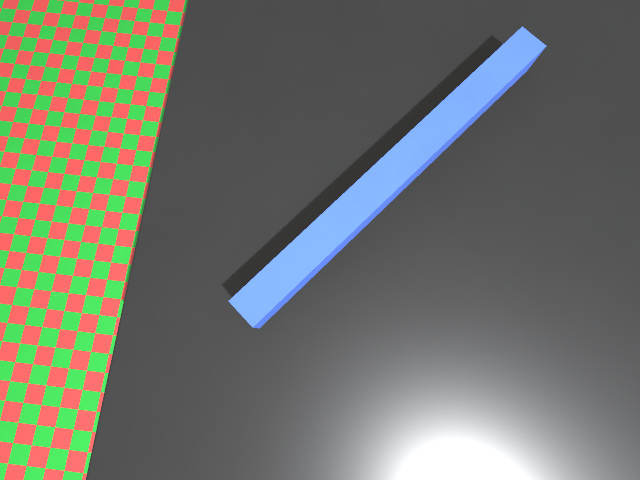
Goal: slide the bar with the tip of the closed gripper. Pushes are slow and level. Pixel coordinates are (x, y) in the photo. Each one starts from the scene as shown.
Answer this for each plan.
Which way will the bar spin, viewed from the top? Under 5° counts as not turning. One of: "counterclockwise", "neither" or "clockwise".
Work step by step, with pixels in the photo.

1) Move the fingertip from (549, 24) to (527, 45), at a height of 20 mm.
Center of mass: (394, 172)
The line of the push goes through the center of mass.
That leaves almost no lever to turn it.
Answer: neither

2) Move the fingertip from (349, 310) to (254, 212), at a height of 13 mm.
Center of mass: (394, 172)
Looking along the push, its line passes 77 mm left of the center of mass.
Pushing on the left turns it clockwise.
Answer: clockwise
